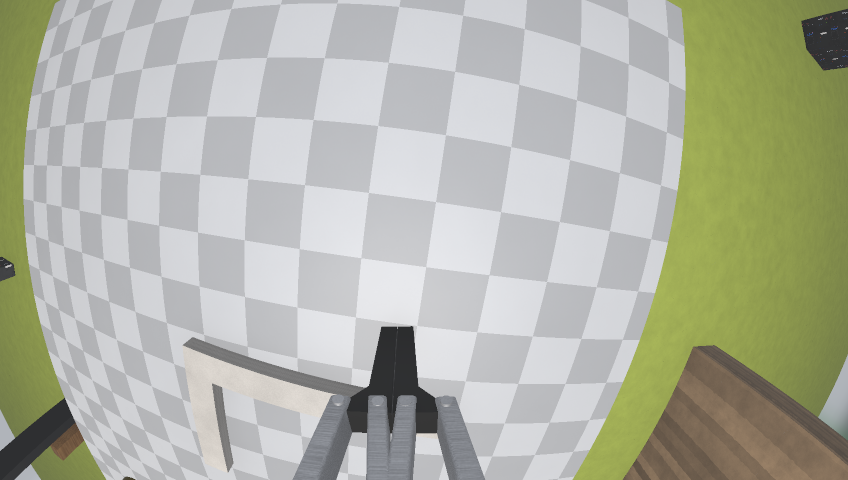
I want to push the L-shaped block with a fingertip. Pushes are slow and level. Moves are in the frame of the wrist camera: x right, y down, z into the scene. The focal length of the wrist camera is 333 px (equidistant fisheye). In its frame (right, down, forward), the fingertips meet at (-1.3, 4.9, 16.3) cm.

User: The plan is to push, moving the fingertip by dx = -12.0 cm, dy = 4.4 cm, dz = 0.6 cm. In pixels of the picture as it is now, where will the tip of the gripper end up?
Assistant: (214, 386)

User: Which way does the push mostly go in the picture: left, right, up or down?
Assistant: left

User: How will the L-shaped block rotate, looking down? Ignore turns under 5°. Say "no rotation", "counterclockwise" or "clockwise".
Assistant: counterclockwise
